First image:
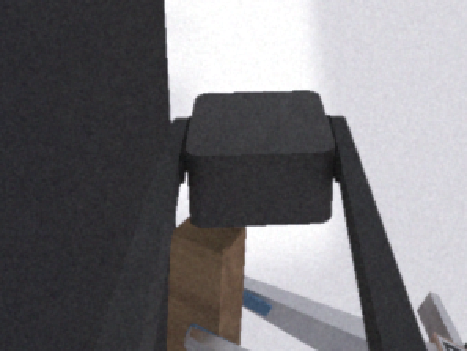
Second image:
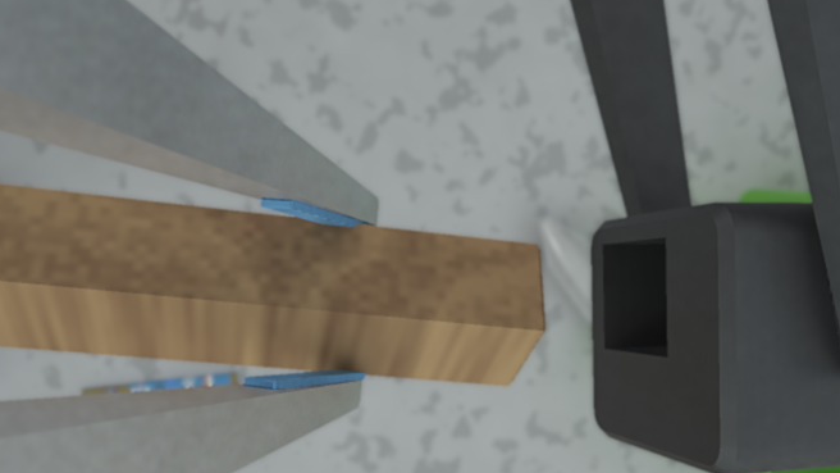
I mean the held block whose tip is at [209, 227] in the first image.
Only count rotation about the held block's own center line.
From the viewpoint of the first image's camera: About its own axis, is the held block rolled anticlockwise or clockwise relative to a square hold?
Clockwise
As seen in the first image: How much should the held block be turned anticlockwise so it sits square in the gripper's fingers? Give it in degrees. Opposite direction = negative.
30.0
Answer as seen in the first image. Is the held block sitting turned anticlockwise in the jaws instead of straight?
No
